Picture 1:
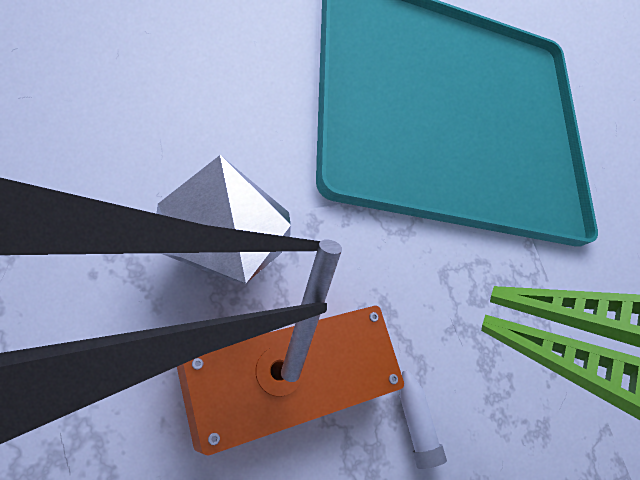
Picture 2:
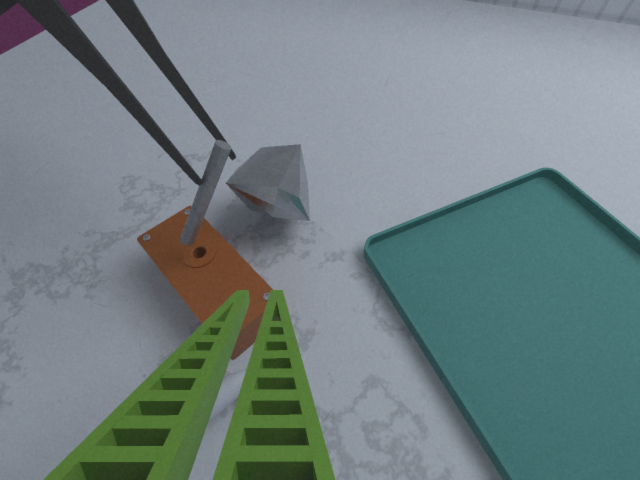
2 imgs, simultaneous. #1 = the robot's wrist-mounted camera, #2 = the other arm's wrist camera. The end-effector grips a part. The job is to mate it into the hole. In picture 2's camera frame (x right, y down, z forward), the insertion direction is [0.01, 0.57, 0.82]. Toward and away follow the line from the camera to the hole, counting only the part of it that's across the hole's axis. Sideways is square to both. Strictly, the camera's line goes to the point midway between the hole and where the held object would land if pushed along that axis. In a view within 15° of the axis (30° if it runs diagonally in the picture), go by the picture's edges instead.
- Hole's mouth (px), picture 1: (280, 370)
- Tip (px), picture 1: (290, 374)
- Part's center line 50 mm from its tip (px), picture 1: (319, 282)
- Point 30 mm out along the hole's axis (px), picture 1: (301, 363)
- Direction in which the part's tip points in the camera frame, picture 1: [-0.24, 0.81, 0.54]
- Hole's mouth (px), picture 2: (198, 252)
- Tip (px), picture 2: (186, 241)
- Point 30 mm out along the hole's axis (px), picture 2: (182, 223)
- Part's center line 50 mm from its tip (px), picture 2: (213, 172)
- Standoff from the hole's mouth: 15 mm
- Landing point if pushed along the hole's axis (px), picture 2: (194, 254)
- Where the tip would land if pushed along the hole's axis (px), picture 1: (280, 377)

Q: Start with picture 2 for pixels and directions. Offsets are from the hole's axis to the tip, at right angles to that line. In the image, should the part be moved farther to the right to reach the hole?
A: Yes

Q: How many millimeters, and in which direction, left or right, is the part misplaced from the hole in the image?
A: 3 mm, left

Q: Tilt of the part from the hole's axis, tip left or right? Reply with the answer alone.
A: Left

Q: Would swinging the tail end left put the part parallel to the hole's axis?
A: Yes
